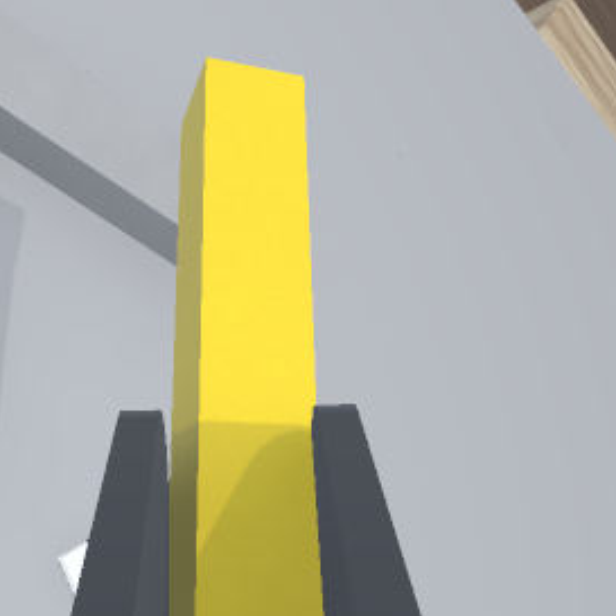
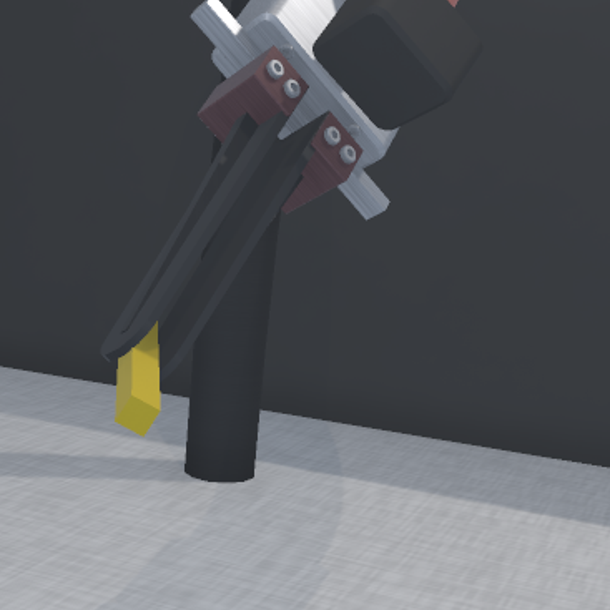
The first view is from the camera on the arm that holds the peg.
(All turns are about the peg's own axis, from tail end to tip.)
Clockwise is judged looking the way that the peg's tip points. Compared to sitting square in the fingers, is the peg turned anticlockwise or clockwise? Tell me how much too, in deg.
clockwise, 17°
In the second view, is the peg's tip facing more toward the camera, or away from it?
toward
